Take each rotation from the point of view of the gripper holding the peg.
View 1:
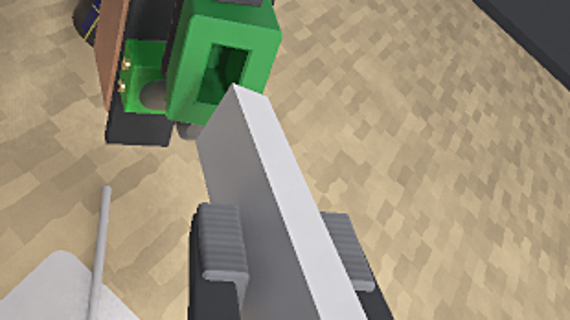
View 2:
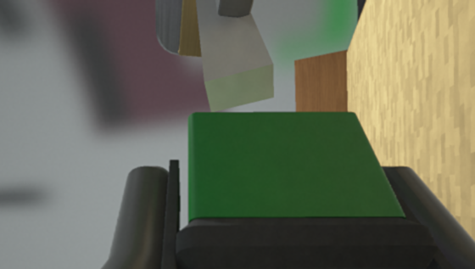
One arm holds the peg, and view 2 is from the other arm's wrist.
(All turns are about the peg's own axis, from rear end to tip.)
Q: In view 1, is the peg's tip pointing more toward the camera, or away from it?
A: away
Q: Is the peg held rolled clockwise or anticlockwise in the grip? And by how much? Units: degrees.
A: clockwise, 21 degrees
